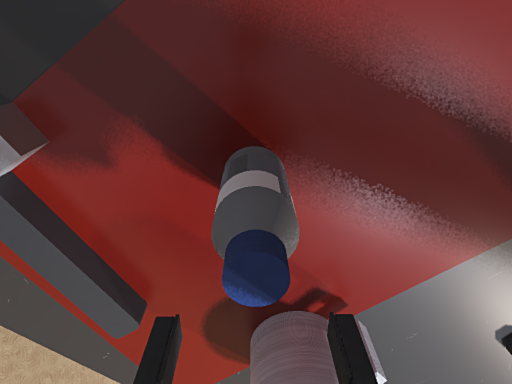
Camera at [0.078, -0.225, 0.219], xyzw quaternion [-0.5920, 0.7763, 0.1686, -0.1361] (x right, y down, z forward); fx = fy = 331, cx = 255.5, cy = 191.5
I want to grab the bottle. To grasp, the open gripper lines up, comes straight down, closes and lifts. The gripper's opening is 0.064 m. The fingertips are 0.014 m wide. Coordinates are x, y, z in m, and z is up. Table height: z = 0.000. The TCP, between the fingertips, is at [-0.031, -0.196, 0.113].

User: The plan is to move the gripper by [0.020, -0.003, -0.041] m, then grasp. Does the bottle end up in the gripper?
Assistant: Yes.

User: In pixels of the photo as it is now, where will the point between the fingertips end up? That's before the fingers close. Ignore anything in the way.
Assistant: [249, 235]

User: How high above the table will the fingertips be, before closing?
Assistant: 0.073 m

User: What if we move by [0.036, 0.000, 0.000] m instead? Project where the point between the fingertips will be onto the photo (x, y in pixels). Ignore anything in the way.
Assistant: [230, 259]

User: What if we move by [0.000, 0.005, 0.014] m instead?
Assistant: [243, 355]

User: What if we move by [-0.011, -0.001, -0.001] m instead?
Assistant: [262, 339]

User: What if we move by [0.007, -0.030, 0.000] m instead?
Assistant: [320, 298]
